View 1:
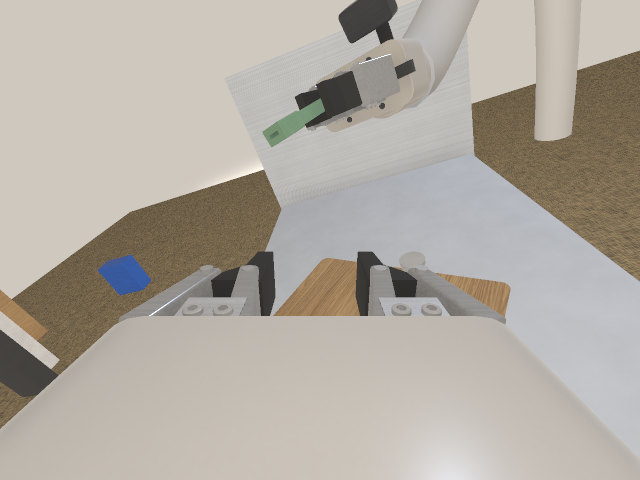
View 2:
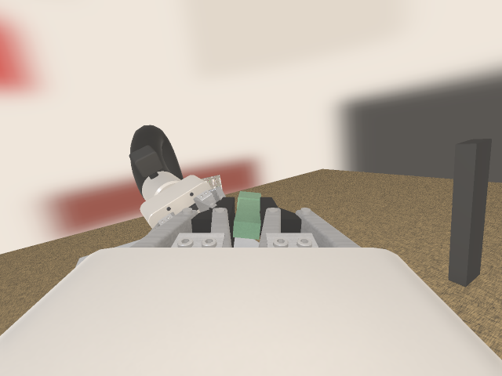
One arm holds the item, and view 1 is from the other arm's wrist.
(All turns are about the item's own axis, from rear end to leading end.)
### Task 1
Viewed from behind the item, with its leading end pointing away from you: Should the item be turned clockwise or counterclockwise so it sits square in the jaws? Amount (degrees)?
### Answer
5° counterclockwise
